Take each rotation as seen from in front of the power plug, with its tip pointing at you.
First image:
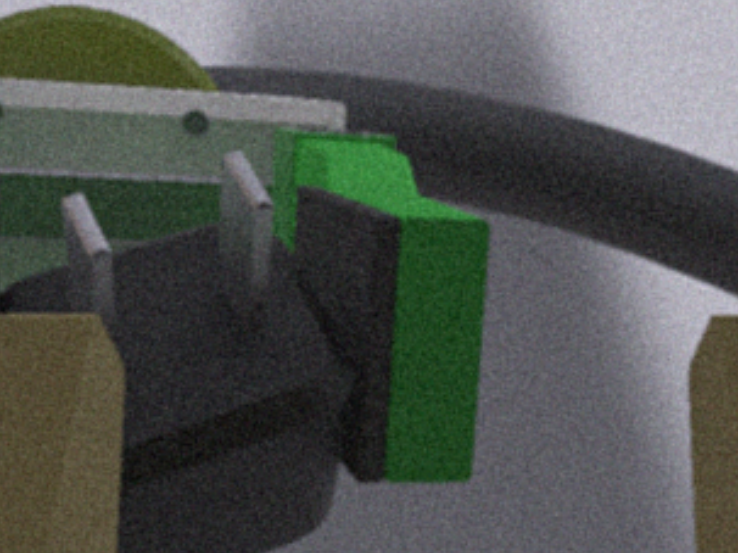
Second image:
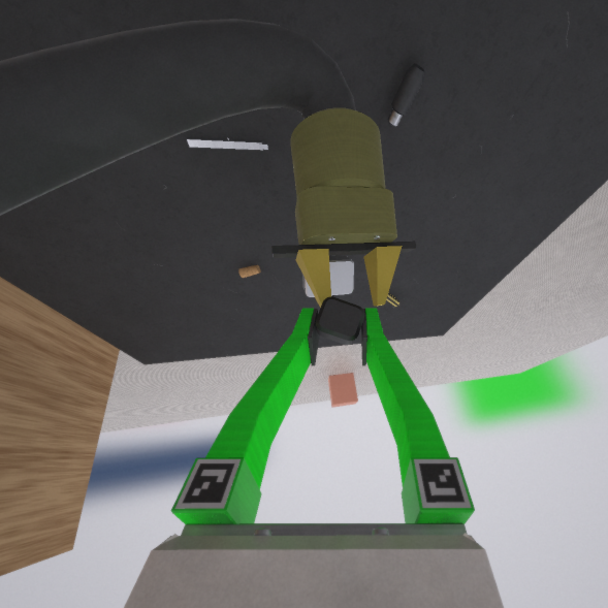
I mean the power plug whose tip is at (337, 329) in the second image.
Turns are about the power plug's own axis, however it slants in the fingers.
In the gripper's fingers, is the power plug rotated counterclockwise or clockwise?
counterclockwise

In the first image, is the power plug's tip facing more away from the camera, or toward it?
toward

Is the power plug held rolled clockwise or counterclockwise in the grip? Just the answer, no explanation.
counterclockwise
